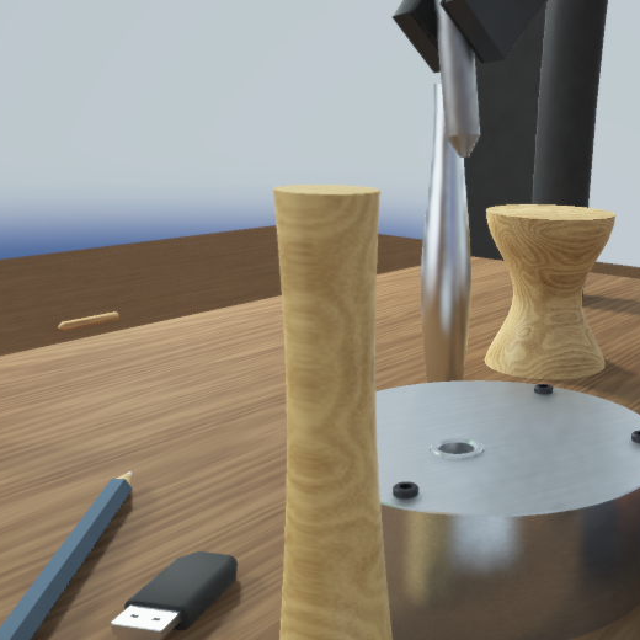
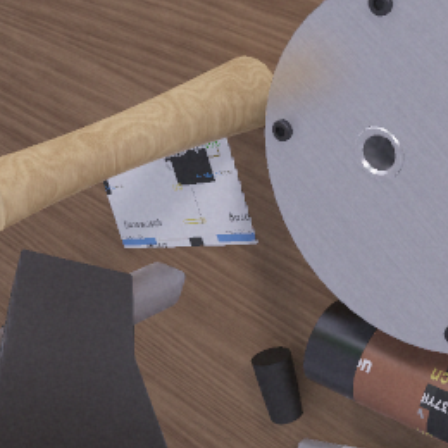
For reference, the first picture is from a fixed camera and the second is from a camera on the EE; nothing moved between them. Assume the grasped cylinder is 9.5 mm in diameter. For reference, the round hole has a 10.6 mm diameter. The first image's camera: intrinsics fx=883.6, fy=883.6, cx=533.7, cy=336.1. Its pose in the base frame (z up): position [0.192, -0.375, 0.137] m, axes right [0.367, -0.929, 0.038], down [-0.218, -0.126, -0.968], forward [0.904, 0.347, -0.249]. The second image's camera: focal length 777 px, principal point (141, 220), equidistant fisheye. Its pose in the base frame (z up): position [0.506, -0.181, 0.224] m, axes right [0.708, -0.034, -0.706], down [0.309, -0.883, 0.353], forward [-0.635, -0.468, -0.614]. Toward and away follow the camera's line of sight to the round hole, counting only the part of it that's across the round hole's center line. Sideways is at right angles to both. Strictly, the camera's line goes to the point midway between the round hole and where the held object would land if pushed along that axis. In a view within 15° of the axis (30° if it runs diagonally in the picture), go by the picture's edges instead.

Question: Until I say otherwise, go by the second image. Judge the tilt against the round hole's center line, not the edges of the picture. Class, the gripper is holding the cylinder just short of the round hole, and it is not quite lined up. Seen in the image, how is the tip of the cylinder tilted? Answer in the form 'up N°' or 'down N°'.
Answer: down 4°
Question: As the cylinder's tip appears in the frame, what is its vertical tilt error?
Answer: Tip tilted down
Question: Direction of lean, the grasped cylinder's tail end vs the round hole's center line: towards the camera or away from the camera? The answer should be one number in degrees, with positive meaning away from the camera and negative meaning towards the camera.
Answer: -6
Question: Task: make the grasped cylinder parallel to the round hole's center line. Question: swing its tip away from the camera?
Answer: no
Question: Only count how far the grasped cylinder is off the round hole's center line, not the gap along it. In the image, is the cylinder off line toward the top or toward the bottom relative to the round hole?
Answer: Toward the bottom
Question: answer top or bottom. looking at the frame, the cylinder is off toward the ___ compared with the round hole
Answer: bottom
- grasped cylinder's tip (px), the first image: (464, 157)
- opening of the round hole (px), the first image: (456, 446)
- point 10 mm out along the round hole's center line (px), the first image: (457, 414)
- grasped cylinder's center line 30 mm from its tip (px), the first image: (455, 42)
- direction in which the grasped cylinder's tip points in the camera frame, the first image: [0.06, 0.98, 0.17]
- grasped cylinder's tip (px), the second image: (180, 276)
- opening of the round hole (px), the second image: (377, 154)
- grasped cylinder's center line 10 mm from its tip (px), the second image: (148, 291)
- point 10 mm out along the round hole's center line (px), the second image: (360, 164)
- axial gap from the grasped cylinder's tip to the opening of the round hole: 84.0 mm
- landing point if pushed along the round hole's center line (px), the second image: (379, 156)
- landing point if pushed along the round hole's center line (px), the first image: (459, 445)
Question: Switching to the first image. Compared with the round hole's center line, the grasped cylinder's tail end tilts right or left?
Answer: left
